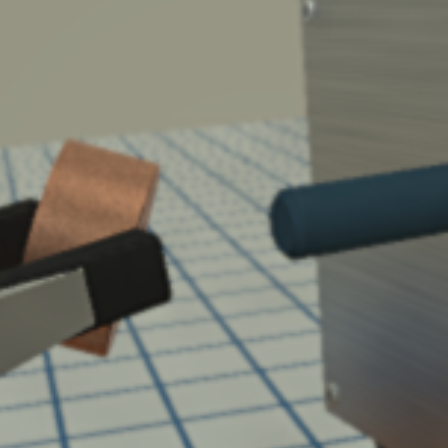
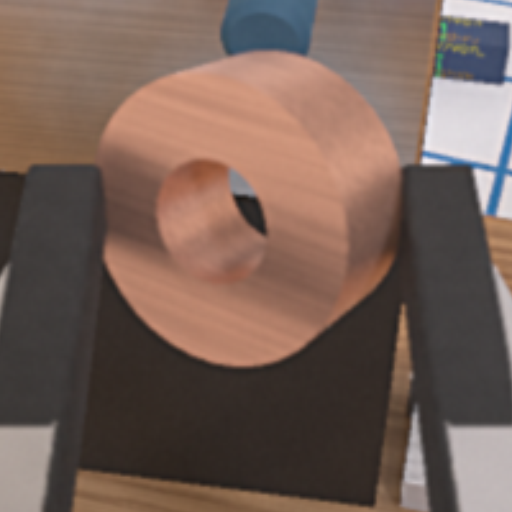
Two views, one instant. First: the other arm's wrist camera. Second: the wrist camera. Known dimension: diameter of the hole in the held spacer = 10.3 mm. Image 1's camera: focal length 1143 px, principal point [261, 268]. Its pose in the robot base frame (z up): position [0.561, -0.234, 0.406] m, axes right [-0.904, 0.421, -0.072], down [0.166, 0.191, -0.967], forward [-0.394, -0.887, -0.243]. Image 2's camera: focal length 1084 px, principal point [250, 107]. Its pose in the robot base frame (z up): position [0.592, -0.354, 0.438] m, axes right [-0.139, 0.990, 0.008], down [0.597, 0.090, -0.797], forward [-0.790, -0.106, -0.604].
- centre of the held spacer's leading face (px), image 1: [134, 261]
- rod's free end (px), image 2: [263, 43]
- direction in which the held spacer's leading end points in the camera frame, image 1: [0.96, 0.27, 0.06]
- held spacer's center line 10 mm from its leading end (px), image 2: [217, 218]
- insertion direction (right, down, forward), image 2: [0.14, -0.60, 0.79]
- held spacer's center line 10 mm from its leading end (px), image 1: [52, 238]
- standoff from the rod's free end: 21.5 mm
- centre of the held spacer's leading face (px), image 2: [279, 186]
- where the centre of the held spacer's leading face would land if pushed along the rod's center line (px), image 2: [303, 49]
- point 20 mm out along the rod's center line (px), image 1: [134, 250]
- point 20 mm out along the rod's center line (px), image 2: [234, 167]

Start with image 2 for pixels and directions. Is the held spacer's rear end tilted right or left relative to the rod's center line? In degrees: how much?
26° left

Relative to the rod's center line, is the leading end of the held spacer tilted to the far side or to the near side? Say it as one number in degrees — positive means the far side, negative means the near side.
18

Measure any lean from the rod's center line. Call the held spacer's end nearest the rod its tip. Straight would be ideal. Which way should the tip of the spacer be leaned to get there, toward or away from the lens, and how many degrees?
Toward the lens, 18°
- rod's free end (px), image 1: [281, 226]
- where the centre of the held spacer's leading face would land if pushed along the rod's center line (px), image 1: [295, 233]
